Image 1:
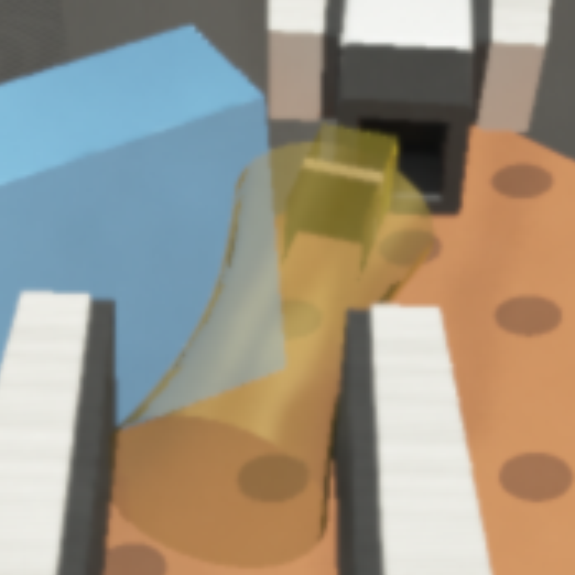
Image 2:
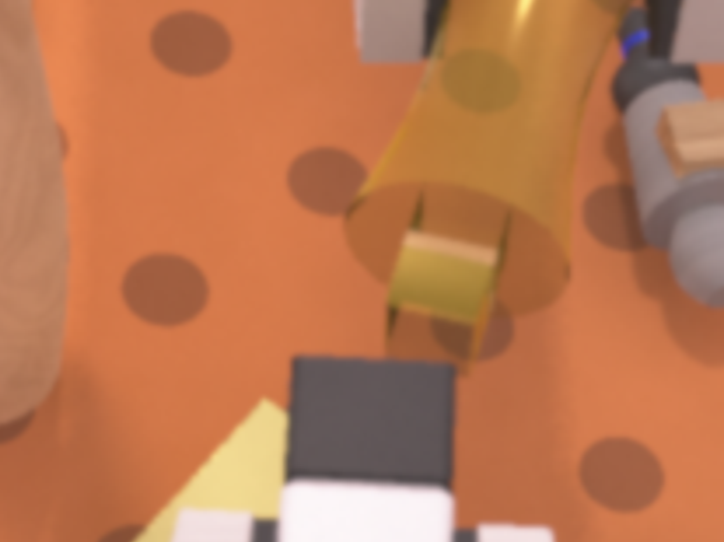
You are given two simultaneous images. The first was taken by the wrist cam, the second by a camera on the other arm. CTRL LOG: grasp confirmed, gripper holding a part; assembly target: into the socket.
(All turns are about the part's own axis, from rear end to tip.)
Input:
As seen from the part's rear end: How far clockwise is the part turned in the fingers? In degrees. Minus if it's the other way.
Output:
0
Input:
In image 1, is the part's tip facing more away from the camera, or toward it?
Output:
Away
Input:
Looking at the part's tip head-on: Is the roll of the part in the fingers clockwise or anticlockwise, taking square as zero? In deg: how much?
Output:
0°
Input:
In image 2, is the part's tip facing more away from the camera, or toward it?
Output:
Toward
